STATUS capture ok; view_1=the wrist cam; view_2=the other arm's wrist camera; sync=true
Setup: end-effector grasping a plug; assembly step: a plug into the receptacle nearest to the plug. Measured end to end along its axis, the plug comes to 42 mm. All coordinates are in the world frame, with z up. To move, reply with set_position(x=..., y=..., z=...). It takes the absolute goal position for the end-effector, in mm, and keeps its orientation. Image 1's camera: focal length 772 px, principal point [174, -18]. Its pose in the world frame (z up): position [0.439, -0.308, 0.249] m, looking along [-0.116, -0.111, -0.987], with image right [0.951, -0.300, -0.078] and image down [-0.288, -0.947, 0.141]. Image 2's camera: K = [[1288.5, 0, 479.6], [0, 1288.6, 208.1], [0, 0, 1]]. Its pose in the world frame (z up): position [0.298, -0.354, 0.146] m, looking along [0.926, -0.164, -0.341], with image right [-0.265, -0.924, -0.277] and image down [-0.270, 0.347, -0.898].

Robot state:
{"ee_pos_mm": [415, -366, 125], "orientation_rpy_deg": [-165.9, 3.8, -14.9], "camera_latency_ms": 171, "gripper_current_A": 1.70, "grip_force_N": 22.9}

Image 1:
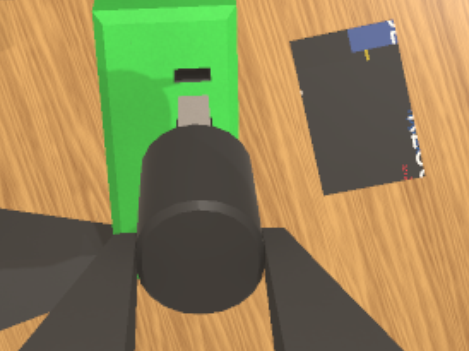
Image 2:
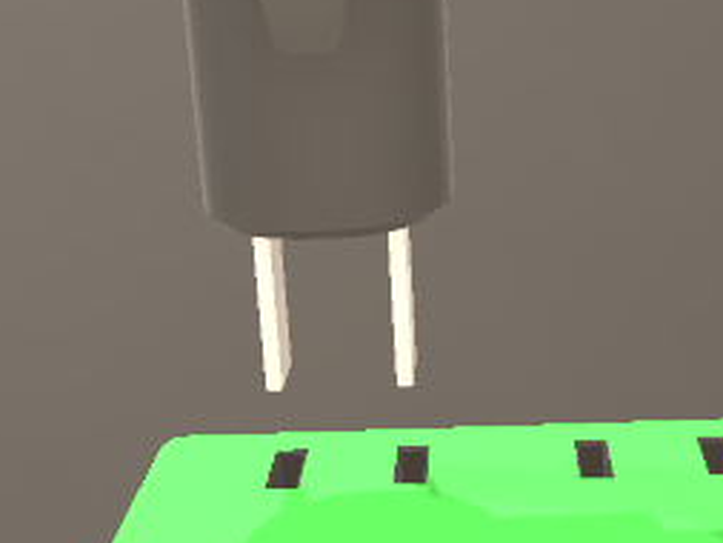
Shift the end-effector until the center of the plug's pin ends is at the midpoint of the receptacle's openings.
set_position(x=415, y=-364, z=115)
